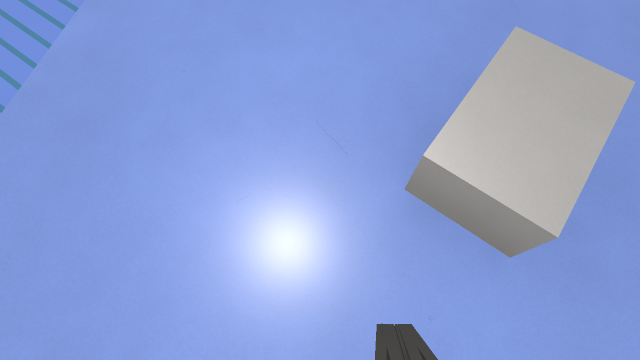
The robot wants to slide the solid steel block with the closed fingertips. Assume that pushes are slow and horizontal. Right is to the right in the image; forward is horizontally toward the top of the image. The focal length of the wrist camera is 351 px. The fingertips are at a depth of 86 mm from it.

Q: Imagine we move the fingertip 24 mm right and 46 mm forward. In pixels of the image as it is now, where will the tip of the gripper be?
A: (462, 163)

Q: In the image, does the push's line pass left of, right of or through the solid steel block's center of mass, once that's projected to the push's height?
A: Left of it

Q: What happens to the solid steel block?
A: It slides, and turns clockwise by about 5° (seen from above).
